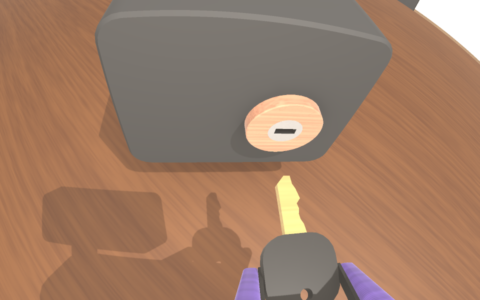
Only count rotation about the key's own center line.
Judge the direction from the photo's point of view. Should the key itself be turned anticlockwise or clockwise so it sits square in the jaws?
anticlockwise
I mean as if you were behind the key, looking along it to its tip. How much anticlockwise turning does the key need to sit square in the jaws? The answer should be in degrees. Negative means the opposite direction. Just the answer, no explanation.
10.4
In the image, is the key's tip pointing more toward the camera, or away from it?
away
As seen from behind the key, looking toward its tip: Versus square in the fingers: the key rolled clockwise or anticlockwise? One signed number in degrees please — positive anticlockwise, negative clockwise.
-10.4
